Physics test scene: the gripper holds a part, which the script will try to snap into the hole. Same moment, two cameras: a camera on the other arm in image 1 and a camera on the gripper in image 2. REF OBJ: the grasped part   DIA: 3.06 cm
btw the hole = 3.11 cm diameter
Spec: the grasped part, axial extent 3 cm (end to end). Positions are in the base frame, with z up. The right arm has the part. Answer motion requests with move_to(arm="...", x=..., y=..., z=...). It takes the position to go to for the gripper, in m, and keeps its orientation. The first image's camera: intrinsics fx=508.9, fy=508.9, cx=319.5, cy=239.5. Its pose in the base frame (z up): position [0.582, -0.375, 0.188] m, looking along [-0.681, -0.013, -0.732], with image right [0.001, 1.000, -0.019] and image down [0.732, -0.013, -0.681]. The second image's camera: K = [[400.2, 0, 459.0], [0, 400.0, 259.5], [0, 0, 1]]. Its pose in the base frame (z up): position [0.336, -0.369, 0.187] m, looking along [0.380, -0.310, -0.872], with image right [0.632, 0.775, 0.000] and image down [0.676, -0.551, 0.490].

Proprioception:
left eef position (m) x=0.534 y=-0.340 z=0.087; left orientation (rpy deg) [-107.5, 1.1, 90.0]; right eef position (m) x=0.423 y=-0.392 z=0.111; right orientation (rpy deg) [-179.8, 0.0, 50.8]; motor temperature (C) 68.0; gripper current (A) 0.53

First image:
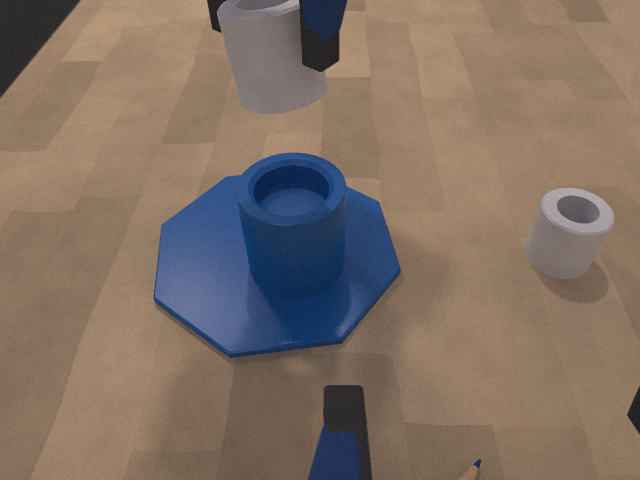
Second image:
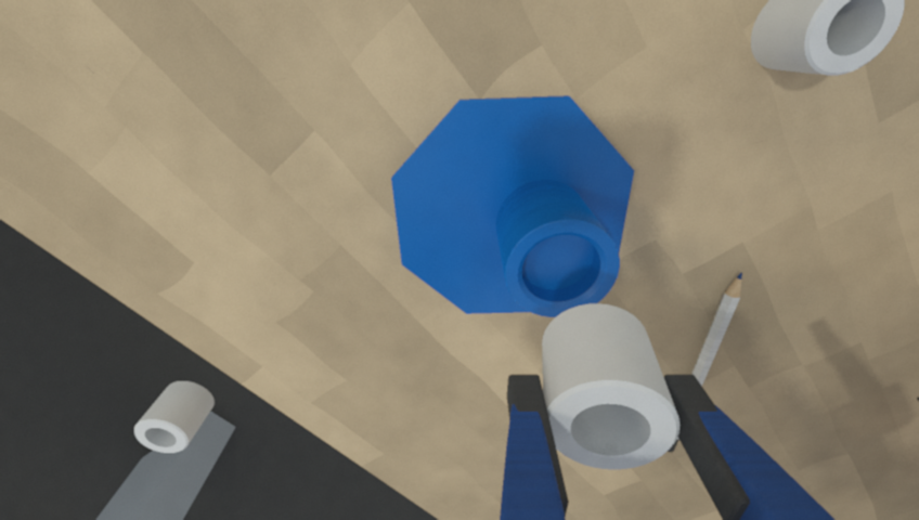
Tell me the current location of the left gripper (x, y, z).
x=0.534 y=-0.340 z=0.087

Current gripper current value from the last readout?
0.53 A

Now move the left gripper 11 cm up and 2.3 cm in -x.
move_to(arm="left", x=0.511, y=-0.340, z=0.197)

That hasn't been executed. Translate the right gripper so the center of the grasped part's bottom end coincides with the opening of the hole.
move_to(arm="right", x=0.423, y=-0.392, z=0.068)
